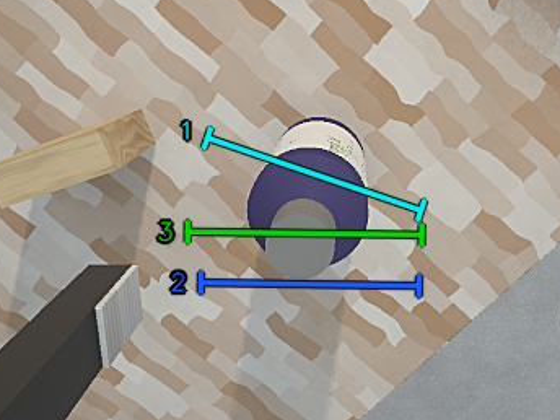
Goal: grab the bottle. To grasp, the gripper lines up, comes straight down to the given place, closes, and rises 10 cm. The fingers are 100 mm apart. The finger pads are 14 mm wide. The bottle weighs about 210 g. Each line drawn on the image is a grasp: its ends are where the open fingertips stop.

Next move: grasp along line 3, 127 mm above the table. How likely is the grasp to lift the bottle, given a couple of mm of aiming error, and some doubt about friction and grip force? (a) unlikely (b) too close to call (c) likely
c
